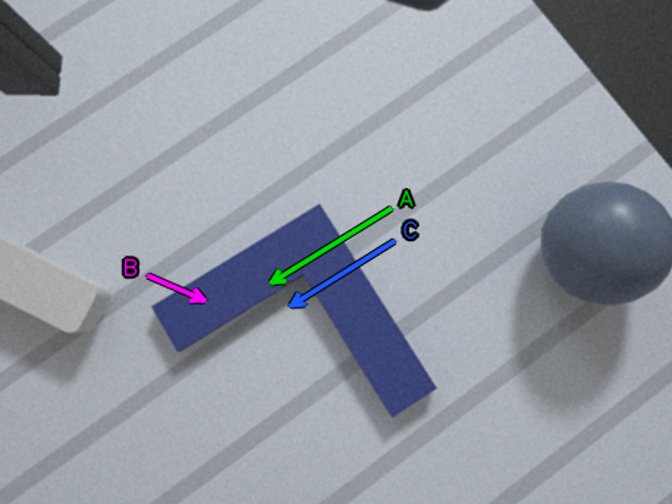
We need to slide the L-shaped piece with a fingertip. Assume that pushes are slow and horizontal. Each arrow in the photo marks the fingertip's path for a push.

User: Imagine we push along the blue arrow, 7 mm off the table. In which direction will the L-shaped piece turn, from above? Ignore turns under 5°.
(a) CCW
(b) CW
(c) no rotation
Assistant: c

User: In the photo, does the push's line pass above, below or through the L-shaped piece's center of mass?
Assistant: Through it

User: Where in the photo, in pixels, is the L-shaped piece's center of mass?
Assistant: (303, 301)

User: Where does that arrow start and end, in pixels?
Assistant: From (393, 241) to (291, 305)
